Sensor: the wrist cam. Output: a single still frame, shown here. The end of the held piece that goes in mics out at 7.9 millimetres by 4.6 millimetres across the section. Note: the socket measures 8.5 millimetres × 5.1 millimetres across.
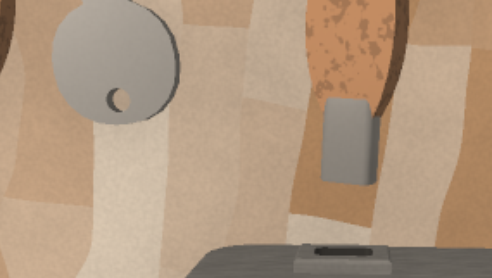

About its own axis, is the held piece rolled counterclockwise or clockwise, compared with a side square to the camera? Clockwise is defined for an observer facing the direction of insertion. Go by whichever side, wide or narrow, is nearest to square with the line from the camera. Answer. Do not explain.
Clockwise

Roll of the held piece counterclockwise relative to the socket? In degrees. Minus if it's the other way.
-21

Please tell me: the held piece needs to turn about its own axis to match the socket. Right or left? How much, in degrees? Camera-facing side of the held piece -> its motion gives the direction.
Right, 21°

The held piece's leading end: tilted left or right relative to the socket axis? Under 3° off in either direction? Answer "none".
none

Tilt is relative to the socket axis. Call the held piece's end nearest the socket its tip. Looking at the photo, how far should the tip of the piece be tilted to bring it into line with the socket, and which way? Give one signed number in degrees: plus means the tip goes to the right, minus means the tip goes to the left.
2°

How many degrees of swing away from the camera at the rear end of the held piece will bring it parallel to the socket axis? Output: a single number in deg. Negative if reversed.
0

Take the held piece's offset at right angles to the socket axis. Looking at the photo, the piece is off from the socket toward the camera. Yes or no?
No

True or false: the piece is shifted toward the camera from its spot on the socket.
False

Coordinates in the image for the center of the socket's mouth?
[343, 251]

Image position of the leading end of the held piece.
[348, 181]

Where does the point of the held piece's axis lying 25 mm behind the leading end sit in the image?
[358, 8]

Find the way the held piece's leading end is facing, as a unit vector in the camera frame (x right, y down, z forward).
[-0.06, 0.98, 0.19]

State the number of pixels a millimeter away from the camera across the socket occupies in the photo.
1.6

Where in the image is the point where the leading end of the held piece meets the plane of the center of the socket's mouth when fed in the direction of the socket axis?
[347, 243]

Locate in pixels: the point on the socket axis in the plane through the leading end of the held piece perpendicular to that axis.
[344, 187]
